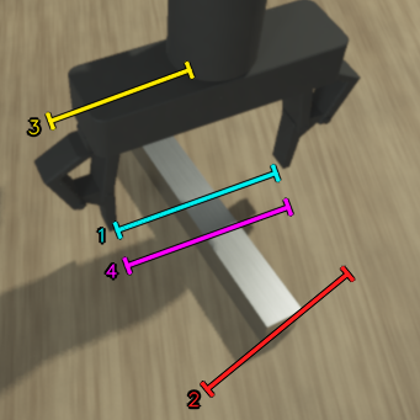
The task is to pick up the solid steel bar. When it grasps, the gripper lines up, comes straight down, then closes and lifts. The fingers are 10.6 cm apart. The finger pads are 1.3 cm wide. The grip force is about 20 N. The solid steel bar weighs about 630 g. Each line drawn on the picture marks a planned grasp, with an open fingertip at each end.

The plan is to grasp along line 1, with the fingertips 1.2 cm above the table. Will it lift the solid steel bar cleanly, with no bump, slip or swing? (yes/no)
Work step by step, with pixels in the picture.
Open fingertips: [117, 230] and [275, 173]
Way in: clear.
The fingers overlap it by 0.9 cm from their tips.
Width at the pads: 2.1 cm
Once gripped, the pads press on it head-on.
Weight: about 630 g
Center of mass: [195, 205], 0.1 cm horizontally from the middle of where it's gripped
The pads can hold that.
Answer: yes
